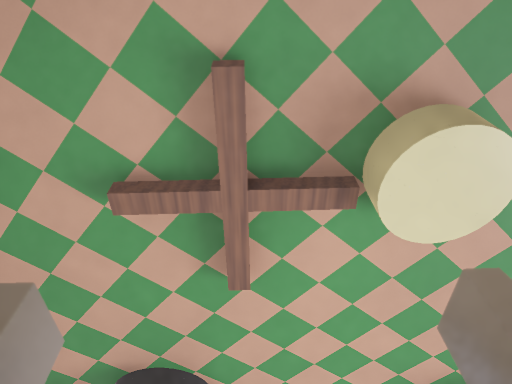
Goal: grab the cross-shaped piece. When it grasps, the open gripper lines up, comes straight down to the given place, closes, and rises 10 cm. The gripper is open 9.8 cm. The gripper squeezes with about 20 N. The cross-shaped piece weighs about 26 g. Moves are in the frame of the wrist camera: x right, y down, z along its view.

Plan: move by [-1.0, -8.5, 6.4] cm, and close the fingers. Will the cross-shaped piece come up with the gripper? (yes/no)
yes
